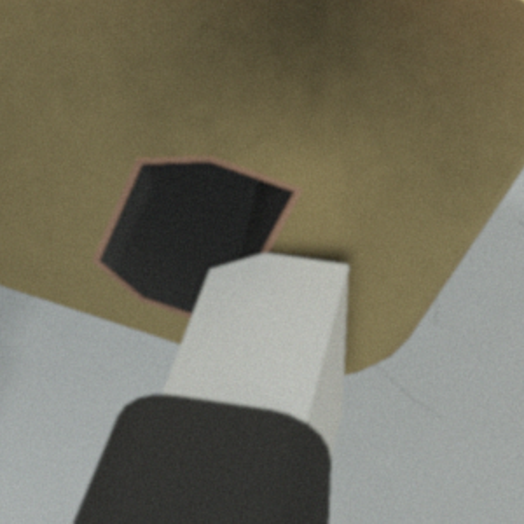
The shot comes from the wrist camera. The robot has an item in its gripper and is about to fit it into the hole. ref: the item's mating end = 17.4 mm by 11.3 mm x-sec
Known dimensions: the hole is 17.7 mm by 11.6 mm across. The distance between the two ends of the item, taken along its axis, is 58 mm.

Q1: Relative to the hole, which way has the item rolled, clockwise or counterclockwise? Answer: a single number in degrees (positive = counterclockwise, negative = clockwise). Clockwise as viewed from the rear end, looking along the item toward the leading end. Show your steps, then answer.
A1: Across its leading end, its midline runs from (212, 321) to (345, 340)
Matched to the hole, that would run from (216, 304) to (340, 356)
So it's rolled about 20° counterclockwise
Answer: 20
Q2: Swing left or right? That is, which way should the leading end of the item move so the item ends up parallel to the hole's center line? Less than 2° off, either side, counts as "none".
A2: Left
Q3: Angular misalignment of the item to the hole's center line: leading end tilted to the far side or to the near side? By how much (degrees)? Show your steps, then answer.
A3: Leading end at (278, 330)
10 mm back along its center line: (248, 429)
If it were straight, that would be at (256, 437)
The difference has a component of 5.3 px to the near side
At about 7.86 px/mm, that's 5.3 / 7.86 = 0.7 mm
Its rear end leans asin(0.7 / 10) = 4° that way, so its leading end points to the far side
Answer: Far side, 4°
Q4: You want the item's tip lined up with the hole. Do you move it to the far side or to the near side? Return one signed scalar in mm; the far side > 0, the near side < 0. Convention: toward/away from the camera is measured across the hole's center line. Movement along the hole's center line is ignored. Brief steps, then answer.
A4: Leading end at (278, 330), hole at (189, 237)
Gap along the axis ≈ 1.0 mm
Pushed straight in, it lands at (280, 321)
Its miss has a component of 62.7 px to the far side
Scale that way ≈ 8.09 px/mm
Offset = 62.7 / 8.09 = 7.8 mm
Answer: -7.8
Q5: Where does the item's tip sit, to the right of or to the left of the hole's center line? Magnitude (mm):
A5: Right, 8.9 mm
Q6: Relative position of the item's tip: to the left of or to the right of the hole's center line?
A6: Right
